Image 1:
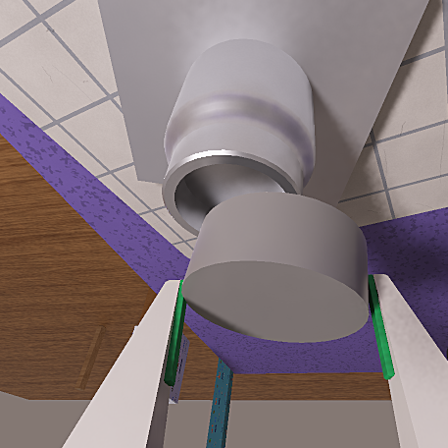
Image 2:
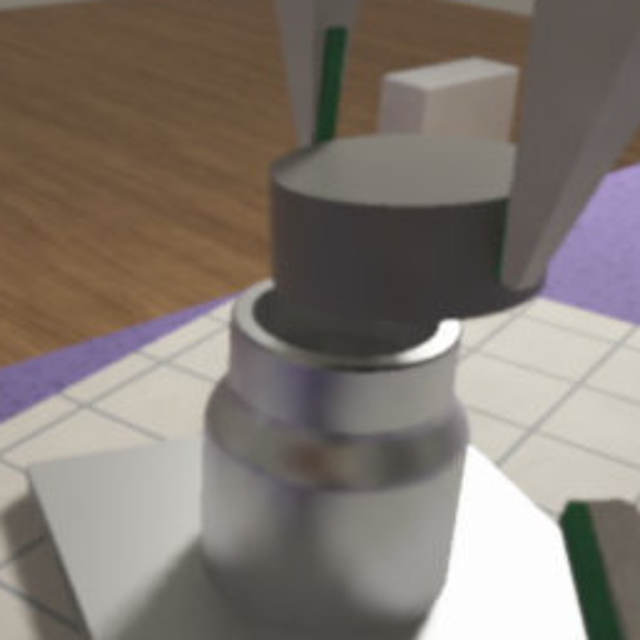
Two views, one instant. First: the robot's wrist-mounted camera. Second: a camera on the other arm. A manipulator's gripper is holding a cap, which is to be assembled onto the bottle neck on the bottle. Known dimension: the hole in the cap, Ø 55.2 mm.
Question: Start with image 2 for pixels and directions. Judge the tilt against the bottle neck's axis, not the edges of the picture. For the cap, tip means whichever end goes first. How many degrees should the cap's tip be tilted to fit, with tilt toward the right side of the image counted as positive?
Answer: -4.6°
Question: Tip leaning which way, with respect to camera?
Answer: Toward the camera.
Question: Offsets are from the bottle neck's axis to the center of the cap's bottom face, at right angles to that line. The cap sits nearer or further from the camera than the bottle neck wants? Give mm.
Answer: Nearer, 15.4 mm.
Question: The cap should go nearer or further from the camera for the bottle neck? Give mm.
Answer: Further, 15.4 mm.
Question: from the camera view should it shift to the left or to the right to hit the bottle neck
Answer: to the left
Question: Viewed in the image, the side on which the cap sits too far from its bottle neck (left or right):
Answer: Right
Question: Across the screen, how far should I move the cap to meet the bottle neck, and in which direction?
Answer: 12.3 mm to the left
